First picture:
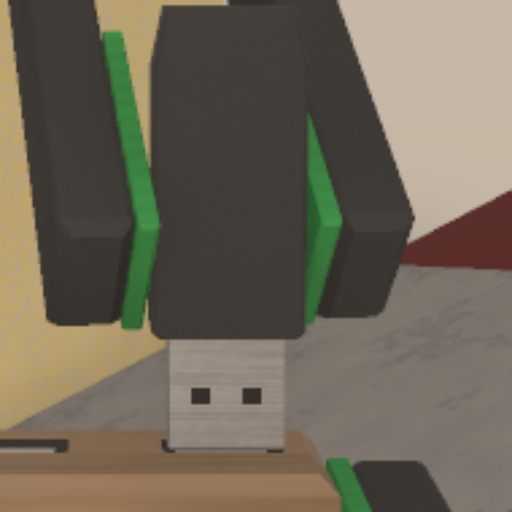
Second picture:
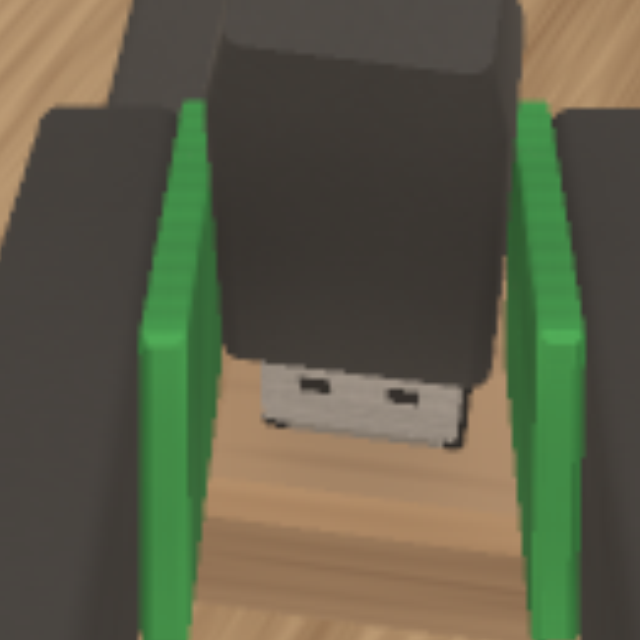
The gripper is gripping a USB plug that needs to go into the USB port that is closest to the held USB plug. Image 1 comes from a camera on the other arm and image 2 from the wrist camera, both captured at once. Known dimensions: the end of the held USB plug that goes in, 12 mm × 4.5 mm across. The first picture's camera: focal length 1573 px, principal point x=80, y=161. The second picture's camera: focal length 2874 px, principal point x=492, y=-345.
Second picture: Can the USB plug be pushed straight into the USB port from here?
Yes. It's lined up and straight, so slide it straight in.
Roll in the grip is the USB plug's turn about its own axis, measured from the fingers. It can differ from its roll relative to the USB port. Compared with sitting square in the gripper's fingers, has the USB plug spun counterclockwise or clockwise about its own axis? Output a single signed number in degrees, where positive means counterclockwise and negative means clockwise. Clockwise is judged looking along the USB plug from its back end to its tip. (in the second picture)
-8
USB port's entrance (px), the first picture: x=221, y=445
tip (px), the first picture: x=224, y=443
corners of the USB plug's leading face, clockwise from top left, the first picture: x=165, y=437, x=278, y=437, x=284, y=450, x=167, y=450
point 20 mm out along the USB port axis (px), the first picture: x=223, y=256
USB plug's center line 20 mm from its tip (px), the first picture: x=226, y=254
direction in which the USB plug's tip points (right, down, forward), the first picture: [0.00, 0.99, 0.11]
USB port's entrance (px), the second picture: x=367, y=399
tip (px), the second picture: x=364, y=398
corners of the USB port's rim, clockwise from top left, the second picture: x=274, y=349, x=473, y=375, x=463, y=451, x=260, y=425
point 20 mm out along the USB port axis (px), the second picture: x=369, y=244
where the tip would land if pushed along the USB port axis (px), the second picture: x=364, y=399
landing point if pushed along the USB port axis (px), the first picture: x=224, y=445
